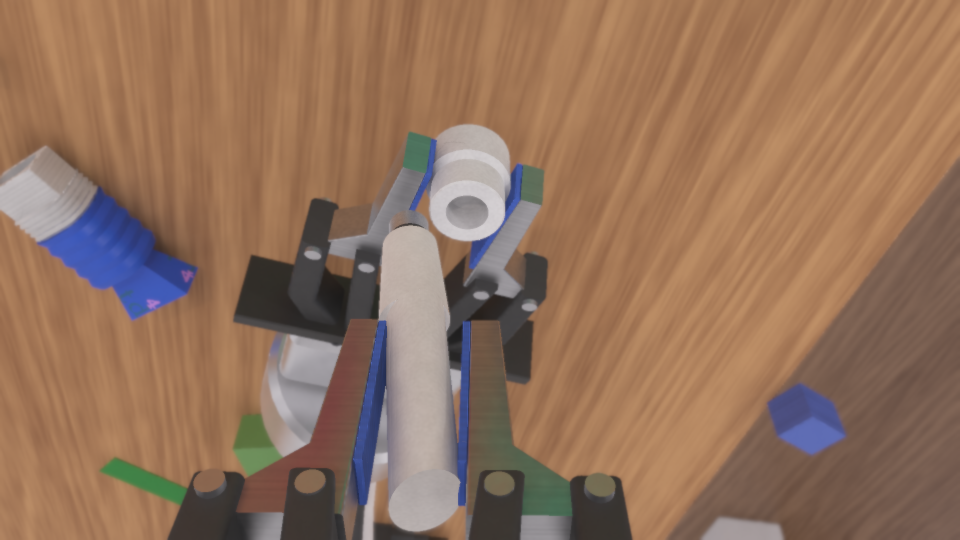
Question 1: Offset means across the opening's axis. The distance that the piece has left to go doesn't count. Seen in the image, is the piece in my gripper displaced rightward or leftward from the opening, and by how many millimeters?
Leftward, 14 mm

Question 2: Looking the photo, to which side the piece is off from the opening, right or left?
Left

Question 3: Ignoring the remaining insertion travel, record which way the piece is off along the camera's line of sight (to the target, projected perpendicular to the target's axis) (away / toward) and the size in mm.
Away, 4 mm

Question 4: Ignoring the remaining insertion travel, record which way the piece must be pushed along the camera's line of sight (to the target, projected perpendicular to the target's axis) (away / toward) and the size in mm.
Toward, 4 mm

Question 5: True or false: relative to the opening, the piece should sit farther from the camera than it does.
False

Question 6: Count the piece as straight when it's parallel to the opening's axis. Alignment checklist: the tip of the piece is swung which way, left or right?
left
